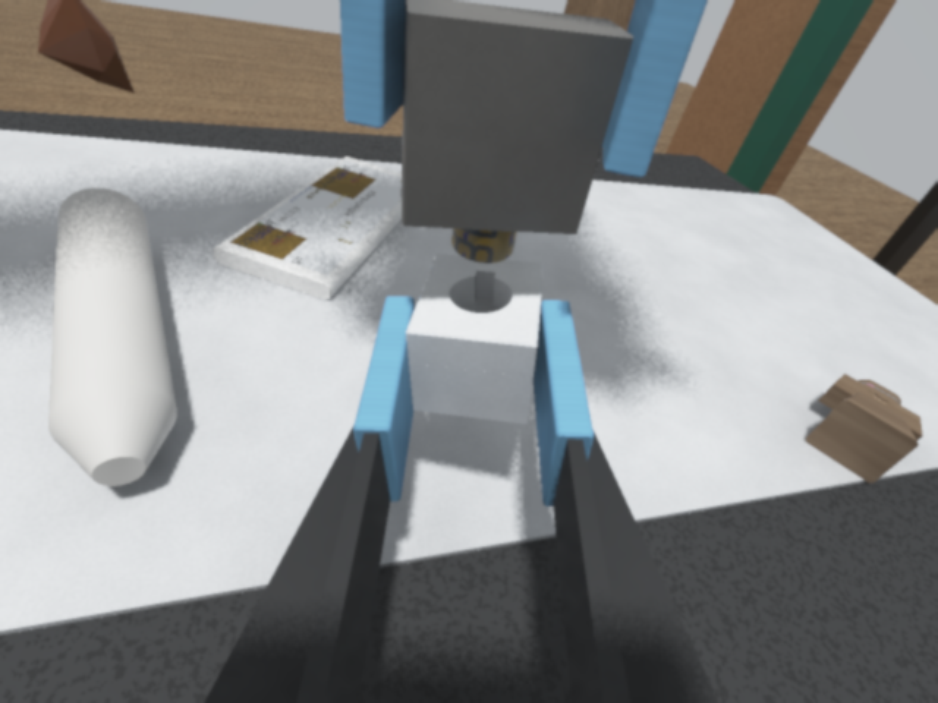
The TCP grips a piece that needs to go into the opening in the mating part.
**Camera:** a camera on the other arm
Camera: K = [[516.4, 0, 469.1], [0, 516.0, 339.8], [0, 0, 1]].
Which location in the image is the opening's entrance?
(480, 293)
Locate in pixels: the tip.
(482, 246)
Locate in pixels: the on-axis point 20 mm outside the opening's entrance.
(483, 211)
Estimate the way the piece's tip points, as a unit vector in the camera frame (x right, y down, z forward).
[-0.12, 0.74, 0.66]
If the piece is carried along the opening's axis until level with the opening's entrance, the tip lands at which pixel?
(480, 294)
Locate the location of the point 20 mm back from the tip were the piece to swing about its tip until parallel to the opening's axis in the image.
(485, 150)
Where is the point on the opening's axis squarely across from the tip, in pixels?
(482, 246)
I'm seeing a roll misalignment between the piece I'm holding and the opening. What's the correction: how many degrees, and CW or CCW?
15° CW
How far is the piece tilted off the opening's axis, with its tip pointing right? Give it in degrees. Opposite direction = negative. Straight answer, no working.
-6
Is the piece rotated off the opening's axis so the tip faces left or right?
left
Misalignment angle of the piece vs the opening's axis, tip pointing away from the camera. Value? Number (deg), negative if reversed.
0
